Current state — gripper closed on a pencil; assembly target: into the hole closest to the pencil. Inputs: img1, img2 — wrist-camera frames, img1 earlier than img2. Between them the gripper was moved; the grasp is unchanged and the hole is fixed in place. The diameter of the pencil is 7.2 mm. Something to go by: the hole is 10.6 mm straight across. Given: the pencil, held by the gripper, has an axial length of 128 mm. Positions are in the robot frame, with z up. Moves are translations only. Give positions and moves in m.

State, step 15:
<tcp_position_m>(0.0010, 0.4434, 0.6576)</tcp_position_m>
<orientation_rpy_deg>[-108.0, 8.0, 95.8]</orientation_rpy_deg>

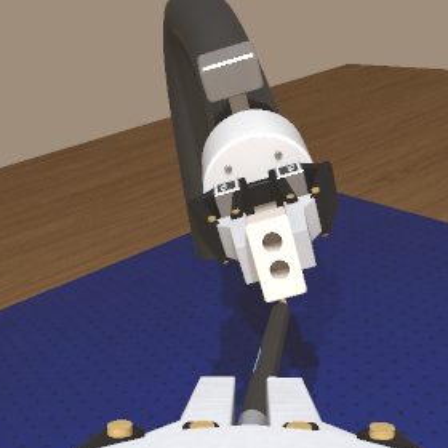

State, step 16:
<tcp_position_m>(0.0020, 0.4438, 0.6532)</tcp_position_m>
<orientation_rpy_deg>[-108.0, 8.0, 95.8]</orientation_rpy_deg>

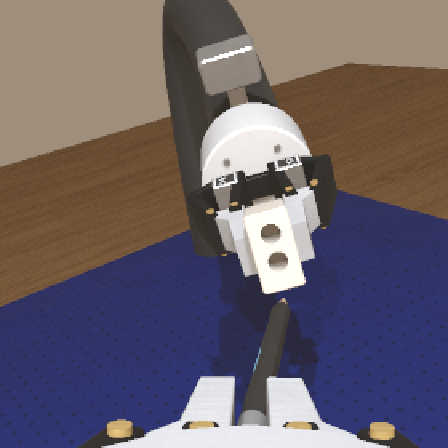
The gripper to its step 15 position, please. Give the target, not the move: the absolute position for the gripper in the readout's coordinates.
(0.0010, 0.4434, 0.6576)
